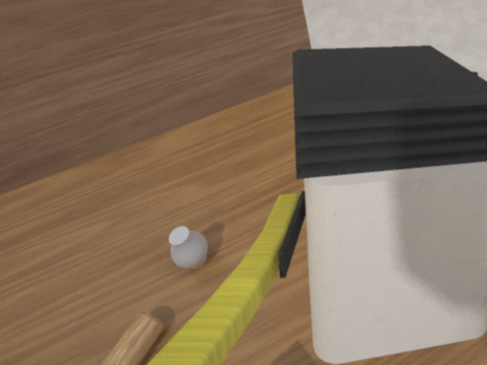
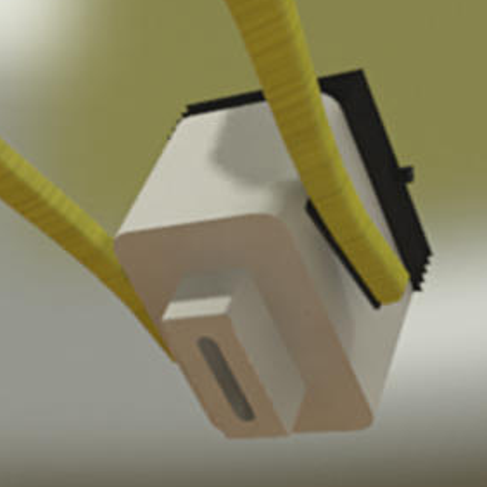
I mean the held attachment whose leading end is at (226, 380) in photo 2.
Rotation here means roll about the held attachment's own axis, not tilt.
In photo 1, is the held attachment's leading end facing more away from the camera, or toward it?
away
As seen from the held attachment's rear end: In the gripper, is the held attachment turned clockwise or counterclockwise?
counterclockwise
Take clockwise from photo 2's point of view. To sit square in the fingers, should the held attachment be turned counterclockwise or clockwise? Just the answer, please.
counterclockwise
